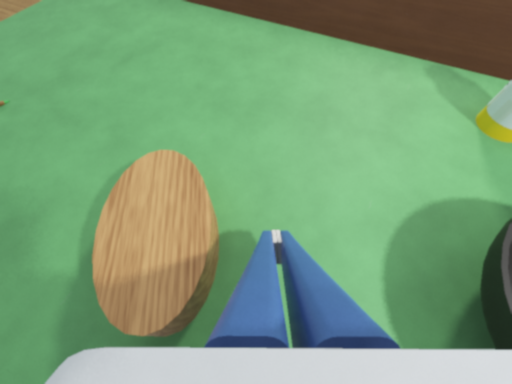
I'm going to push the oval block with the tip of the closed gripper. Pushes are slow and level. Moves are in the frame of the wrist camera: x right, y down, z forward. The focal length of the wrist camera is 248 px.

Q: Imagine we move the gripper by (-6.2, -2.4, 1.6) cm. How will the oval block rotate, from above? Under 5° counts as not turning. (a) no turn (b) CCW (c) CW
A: b

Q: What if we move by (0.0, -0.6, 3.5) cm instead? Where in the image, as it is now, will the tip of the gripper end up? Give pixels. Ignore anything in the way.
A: (271, 224)

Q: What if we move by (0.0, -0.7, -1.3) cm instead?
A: (277, 232)

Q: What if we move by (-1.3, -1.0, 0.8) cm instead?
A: (256, 223)
